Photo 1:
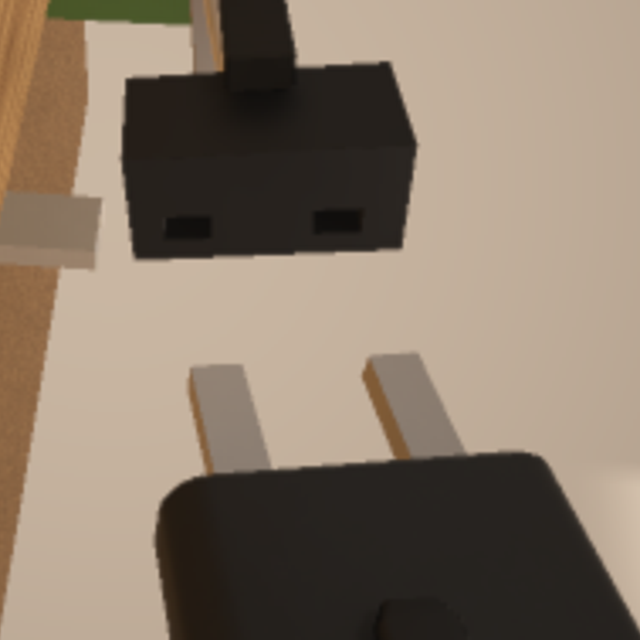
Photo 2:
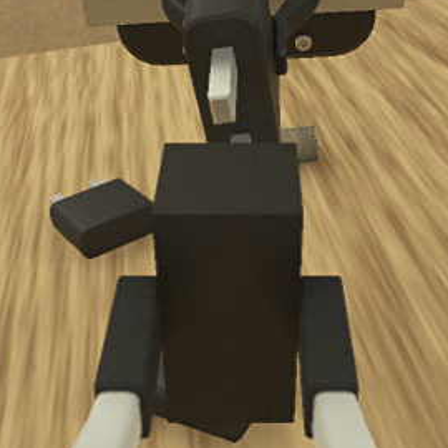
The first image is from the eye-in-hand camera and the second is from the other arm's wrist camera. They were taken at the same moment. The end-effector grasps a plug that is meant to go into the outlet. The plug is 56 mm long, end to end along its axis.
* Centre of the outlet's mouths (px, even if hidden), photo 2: (210, 251)
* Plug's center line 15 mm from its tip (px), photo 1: (339, 476)
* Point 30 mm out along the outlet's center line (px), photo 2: (216, 162)
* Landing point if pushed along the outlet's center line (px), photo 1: (280, 209)

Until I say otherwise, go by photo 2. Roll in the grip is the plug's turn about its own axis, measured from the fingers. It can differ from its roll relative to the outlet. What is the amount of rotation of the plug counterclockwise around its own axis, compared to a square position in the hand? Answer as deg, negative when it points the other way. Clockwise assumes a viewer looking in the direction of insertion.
-5.1
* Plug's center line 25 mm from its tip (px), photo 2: (235, 85)
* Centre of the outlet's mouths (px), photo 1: (262, 224)
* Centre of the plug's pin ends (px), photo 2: (231, 156)
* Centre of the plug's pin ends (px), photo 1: (301, 367)

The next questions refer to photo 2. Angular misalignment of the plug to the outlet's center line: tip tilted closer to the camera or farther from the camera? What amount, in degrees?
9.3 degrees farther

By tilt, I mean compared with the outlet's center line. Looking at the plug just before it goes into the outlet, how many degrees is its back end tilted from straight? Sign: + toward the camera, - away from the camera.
+9.3°

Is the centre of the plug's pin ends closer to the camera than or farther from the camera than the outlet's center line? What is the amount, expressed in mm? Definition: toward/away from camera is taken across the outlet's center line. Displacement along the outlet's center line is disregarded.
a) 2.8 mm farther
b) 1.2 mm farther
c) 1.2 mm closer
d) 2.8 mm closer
d

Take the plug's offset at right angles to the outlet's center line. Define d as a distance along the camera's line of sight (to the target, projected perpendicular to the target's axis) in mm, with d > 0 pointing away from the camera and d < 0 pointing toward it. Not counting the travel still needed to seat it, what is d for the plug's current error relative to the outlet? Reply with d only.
-2.8

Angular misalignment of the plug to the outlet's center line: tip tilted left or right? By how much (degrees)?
0.3 degrees left

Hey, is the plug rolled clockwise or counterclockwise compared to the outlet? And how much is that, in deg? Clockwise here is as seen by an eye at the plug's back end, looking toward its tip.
8.9 degrees clockwise
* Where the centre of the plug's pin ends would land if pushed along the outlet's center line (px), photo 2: (228, 238)

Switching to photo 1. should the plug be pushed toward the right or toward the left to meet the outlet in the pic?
toward the left
